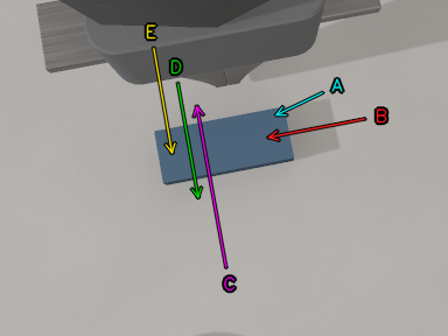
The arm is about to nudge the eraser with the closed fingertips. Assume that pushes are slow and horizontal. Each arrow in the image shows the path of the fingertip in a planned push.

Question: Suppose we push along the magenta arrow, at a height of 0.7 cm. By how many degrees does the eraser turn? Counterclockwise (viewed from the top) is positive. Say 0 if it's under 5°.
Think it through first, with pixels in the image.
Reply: The push goes from (226, 267) to (196, 106).
In the image, it goes mostly up.
The center of mass is at (224, 146).
The push's line passes left of the center of mass.
Pushing up, left of the center of mass, turns it clockwise.
Answer: -55
